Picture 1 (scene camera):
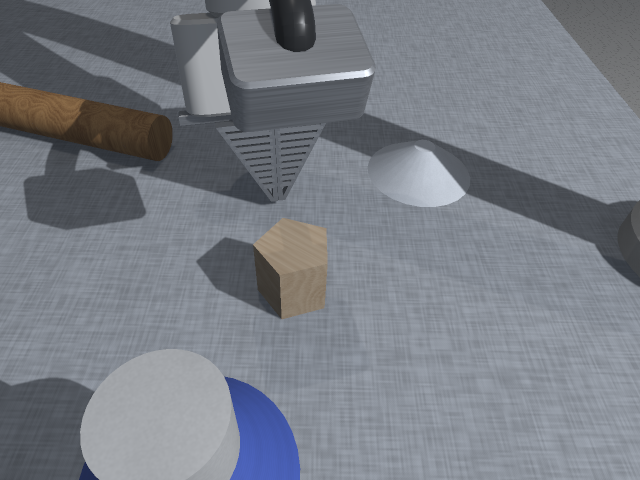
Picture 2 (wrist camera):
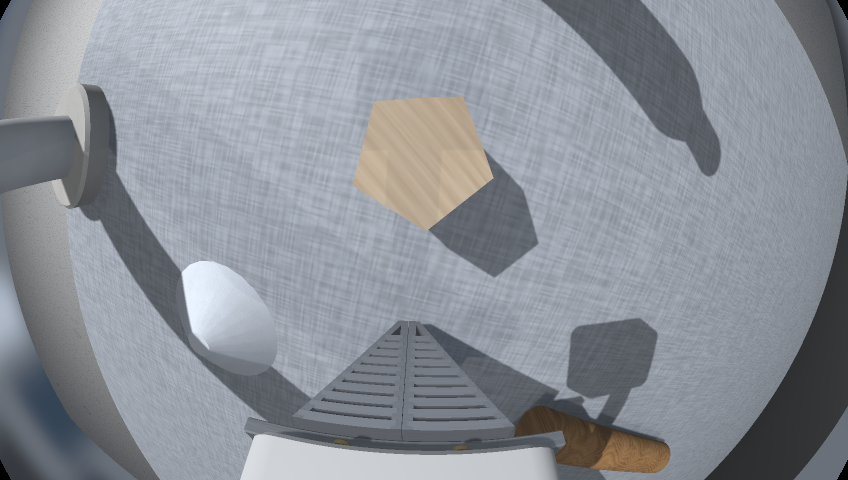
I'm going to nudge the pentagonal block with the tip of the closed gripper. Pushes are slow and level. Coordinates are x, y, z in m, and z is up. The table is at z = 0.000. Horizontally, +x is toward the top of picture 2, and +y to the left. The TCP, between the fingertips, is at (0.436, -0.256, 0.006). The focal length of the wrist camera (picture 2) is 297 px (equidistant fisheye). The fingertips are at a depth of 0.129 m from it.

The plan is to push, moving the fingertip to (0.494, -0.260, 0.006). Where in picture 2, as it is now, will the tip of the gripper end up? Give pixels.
(417, 192)

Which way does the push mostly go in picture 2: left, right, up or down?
up

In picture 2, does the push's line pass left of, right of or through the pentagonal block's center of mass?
Through it

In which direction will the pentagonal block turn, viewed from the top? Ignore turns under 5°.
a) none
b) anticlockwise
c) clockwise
a

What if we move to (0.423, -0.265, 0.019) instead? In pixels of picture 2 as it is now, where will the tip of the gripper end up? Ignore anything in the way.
(429, 364)

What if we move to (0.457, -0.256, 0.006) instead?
(407, 280)
